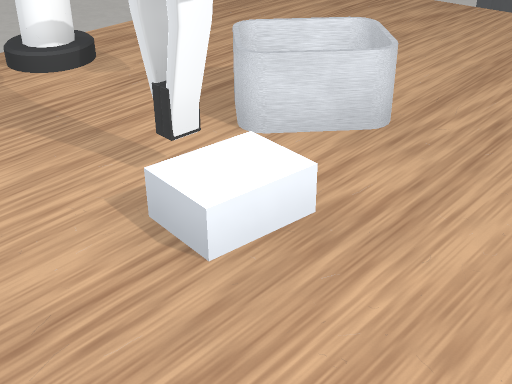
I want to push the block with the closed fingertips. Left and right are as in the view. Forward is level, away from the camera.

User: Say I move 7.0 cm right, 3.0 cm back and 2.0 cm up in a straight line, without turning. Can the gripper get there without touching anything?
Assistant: Yes
